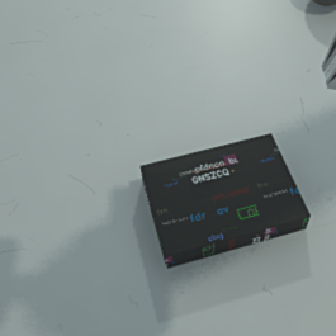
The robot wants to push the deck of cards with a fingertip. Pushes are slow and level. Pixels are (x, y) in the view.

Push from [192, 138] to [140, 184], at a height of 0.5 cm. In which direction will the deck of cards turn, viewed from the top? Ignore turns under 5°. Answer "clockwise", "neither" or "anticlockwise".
anticlockwise
